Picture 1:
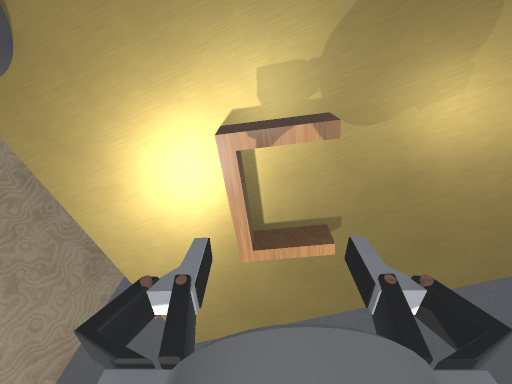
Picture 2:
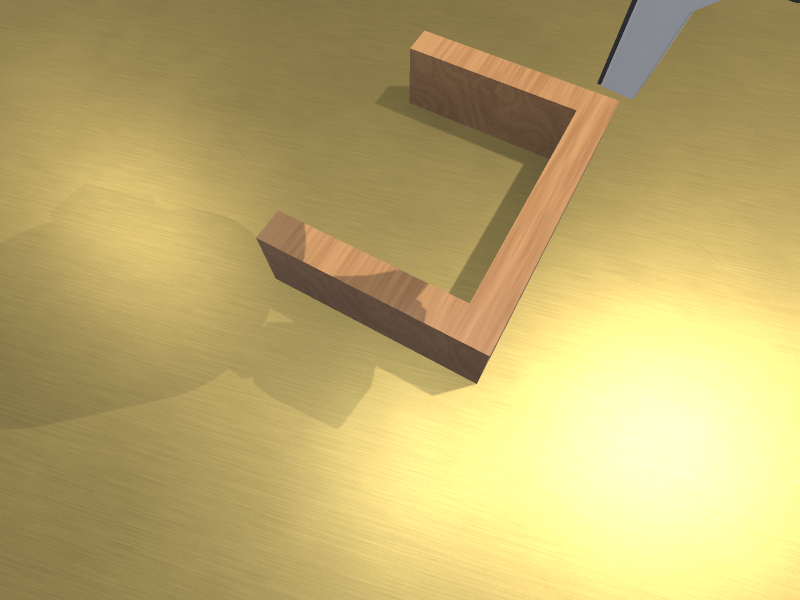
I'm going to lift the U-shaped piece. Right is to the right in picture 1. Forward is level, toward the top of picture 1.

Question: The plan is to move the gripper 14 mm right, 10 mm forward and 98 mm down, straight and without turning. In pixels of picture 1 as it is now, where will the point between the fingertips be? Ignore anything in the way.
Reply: (286, 165)

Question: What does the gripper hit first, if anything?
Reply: The U-shaped piece
